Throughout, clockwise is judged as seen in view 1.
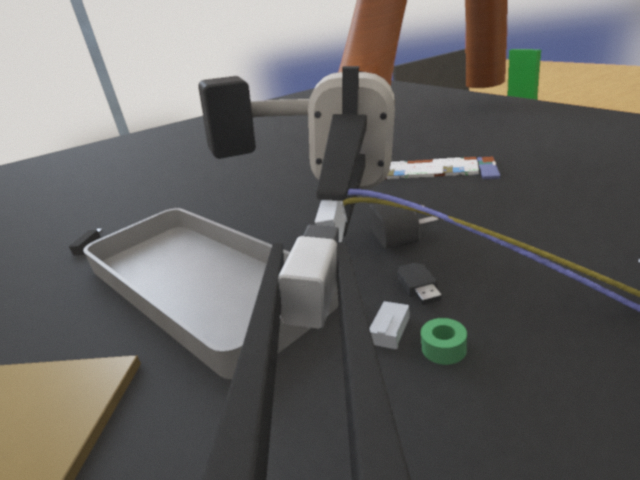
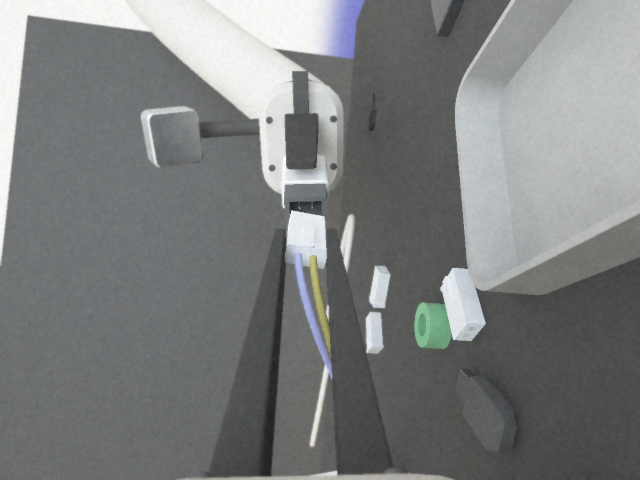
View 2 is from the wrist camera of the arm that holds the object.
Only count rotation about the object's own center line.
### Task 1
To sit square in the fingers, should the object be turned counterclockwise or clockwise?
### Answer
clockwise
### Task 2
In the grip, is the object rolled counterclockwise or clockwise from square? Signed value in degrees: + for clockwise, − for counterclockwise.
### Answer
-13
